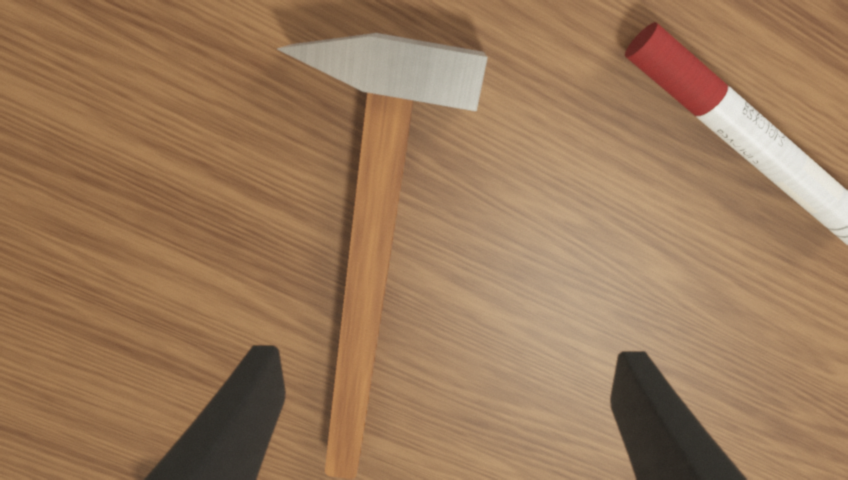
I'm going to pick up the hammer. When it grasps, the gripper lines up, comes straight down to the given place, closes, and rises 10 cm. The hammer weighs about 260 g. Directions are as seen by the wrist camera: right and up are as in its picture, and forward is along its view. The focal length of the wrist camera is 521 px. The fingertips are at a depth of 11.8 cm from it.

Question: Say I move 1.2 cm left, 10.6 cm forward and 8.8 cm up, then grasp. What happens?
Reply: It's held firmly, and lifts cleanly.

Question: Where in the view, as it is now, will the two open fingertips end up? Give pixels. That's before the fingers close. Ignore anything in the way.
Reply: [321, 107] and [495, 106]

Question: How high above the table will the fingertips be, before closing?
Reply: 0.6 cm

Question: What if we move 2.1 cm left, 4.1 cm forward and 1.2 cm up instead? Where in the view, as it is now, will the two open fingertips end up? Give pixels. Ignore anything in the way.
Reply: [249, 299] and [493, 302]

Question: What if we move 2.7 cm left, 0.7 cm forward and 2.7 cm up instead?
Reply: [179, 254] and [488, 256]

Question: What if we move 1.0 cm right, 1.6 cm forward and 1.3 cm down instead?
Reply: [337, 406] and [630, 412]
